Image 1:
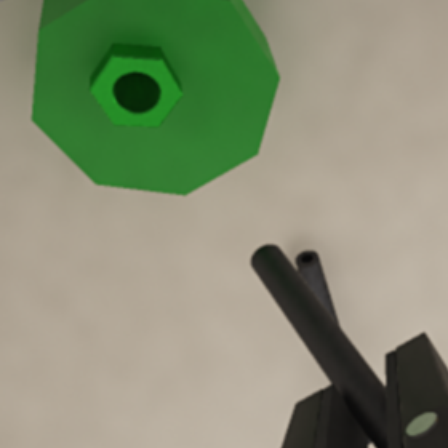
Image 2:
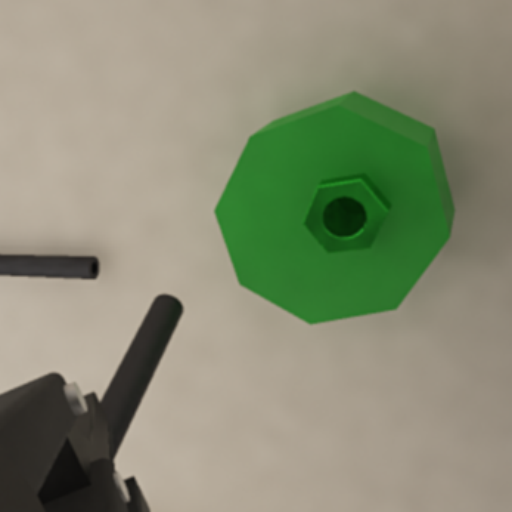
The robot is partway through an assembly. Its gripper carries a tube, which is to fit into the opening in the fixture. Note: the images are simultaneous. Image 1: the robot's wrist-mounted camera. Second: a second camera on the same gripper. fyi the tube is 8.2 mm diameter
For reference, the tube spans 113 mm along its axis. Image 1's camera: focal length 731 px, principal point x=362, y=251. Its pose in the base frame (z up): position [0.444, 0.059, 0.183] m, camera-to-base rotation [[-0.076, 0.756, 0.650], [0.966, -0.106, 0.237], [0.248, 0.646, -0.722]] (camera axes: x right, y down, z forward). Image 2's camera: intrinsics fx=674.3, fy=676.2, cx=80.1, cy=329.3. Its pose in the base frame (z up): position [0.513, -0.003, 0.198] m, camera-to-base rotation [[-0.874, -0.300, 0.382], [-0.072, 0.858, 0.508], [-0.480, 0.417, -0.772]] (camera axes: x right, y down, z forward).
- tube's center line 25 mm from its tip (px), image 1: x=310, y=320
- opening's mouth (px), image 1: x=136, y=93
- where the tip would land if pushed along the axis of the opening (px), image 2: x=199, y=274
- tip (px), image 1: x=266, y=258
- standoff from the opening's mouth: 22.9 mm
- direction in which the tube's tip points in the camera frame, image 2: [0.39, -0.64, 0.67]
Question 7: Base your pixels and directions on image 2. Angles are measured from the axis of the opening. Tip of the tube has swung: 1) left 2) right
1
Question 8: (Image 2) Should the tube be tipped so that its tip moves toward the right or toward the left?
Its tip should move toward the right.
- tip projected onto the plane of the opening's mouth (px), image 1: x=253, y=201
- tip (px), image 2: x=168, y=306
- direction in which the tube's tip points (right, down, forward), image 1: [-0.47, -0.52, 0.71]
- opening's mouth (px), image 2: x=343, y=217
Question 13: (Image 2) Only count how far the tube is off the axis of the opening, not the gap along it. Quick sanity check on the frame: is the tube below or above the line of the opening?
Below
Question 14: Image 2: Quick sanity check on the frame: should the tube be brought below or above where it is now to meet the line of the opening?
Above
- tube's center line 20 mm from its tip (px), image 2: x=142, y=358
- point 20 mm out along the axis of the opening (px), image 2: x=327, y=244
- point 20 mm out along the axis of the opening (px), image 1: x=139, y=141
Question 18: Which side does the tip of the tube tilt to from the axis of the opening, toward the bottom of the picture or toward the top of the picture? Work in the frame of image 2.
up
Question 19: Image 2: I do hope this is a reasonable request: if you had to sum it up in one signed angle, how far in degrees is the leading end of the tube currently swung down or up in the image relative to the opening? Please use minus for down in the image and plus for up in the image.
+14°
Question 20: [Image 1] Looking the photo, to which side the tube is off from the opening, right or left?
Right
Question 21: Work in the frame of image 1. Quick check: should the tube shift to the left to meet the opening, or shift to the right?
It should shift to the left.
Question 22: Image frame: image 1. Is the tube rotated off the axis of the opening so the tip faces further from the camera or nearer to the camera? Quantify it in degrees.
5° further
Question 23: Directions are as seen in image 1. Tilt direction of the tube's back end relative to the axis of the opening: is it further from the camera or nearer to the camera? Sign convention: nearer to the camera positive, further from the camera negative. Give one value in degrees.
5
